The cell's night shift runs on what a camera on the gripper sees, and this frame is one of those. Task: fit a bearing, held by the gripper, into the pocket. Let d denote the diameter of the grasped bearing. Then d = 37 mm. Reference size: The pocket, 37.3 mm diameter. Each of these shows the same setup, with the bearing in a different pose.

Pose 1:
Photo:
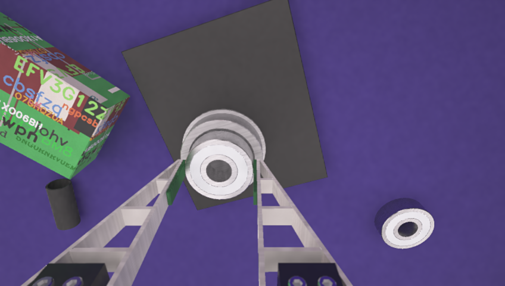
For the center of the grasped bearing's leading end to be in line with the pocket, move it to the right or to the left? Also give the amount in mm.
0.0 mm
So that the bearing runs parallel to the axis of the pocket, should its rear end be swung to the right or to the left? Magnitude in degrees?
Left, 0.3 deg
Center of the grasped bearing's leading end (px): (221, 160)
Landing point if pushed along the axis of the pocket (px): (221, 159)

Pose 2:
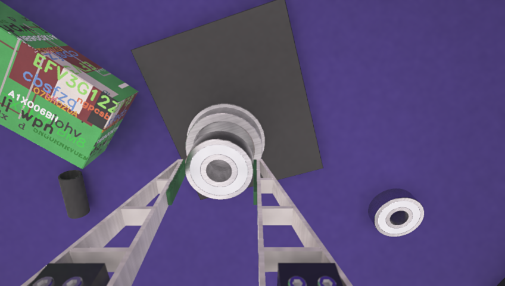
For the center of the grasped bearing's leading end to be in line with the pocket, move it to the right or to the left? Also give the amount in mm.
0.0 mm
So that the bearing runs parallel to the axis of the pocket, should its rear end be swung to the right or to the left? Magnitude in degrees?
0.0 deg
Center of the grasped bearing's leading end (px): (221, 160)
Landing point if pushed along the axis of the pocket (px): (223, 150)

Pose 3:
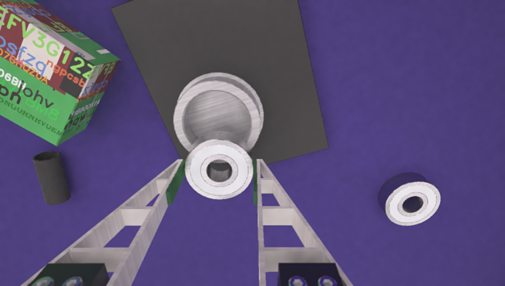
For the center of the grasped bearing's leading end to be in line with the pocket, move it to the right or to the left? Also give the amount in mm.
Left, 7.7 mm
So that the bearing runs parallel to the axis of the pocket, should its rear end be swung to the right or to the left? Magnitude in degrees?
Left, 3.0 deg
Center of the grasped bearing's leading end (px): (220, 160)
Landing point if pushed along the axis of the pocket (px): (221, 159)
